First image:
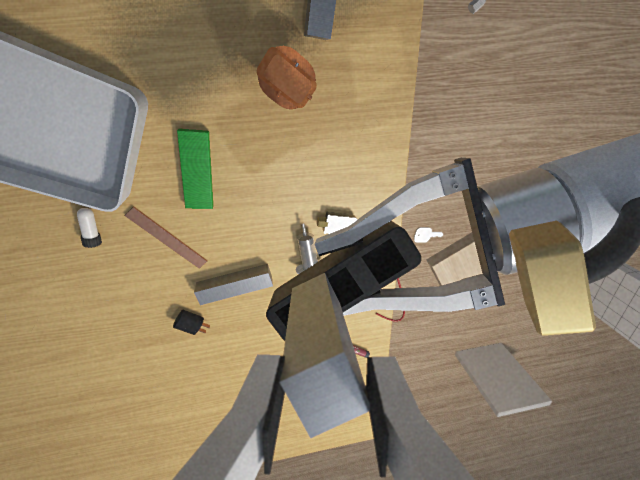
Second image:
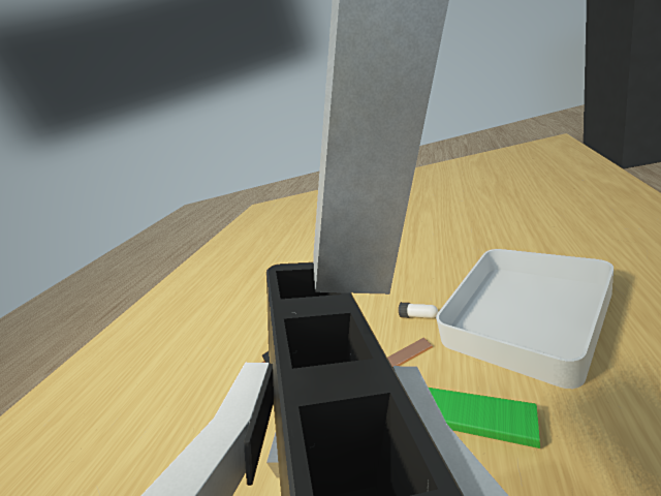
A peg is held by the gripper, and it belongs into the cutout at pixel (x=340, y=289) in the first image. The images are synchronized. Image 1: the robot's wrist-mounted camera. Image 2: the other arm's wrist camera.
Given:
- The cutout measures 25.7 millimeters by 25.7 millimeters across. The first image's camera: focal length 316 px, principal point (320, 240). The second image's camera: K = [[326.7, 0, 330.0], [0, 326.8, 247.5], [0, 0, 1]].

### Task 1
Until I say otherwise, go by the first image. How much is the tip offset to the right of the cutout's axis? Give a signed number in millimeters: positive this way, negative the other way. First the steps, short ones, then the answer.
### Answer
Tip at (316, 296), cutout at (340, 289)
Gap along the axis ≈ 16.1 mm
Pushed straight in, it lands at (316, 288)
Its miss has a component of 24.0 px to the left
Scale that way ≈ 1.32 px/mm
Offset = 24.0 / 1.32 = 18.2 mm
Answer: -18.2
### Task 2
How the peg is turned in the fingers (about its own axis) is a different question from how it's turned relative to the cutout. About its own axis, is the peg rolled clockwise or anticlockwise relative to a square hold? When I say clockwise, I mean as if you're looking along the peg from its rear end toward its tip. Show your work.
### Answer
Across its tip, its midline runs from (300, 303) to (332, 288)
Square in the fingers, that would run from (298, 296) to (334, 295)
So it's rolled about 26° anticlockwise
Answer: anticlockwise
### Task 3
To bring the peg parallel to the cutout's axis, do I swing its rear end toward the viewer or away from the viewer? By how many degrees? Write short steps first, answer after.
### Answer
If it were straight, the peg would be seen about 22° from end-on
It's seen about 19° from end-on
Its rear end leans 22 - 19 = 3° toward the viewer, so its tip points away from the viewer
Answer: away, 3°
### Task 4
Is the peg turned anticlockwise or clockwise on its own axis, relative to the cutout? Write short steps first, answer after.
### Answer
Across its tip, its midline runs from (300, 303) to (332, 288)
Matched to the cutout, that would run from (301, 305) to (331, 286)
So it's rolled about 8° clockwise
Answer: clockwise
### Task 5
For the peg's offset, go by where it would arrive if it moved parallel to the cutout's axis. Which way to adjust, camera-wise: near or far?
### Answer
Far.
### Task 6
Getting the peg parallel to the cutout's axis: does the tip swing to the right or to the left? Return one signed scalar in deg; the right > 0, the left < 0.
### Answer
3
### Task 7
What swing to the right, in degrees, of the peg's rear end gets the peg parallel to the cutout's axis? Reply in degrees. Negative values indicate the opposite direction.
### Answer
-3
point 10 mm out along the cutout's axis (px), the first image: (341, 294)
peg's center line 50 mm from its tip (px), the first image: (319, 325)
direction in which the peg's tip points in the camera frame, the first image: [-0.05, -0.15, 0.99]
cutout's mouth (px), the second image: (325, 337)
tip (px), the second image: (348, 273)
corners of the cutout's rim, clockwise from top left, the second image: (283, 318), (350, 312), (373, 358), (292, 368)
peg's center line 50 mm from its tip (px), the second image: (366, 132)
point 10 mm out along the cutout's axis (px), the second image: (326, 312)
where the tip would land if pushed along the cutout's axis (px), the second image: (345, 310)
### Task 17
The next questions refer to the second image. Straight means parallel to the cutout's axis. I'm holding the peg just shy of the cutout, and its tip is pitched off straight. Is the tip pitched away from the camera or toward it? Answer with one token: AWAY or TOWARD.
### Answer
AWAY
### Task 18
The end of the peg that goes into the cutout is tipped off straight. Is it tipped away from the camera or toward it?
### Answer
away
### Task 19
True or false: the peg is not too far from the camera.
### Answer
False
